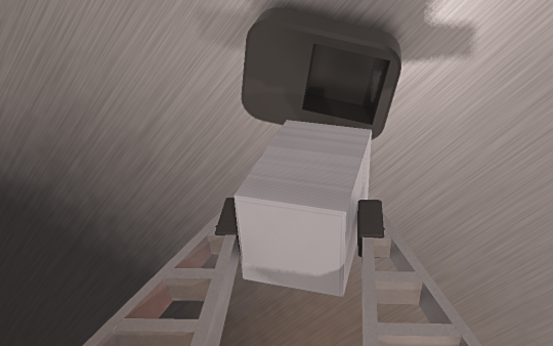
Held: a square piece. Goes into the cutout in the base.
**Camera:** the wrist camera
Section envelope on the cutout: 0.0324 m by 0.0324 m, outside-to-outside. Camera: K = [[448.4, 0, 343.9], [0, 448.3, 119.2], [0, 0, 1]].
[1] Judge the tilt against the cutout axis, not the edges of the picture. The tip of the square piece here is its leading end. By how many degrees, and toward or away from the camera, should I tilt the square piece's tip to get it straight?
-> 4 degrees, toward the camera.

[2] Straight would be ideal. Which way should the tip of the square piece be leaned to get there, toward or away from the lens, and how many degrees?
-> Toward the lens, 4°

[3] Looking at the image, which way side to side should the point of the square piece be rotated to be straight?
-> Left

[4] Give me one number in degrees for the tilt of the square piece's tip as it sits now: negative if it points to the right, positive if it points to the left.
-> -7°

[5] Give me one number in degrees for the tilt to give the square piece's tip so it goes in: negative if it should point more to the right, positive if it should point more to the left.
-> +7°

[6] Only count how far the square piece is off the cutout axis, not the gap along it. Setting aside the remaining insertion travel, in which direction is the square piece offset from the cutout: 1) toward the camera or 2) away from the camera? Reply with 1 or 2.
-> 2

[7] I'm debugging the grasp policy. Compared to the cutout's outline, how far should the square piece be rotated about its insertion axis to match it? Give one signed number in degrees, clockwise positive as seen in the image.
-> 11°
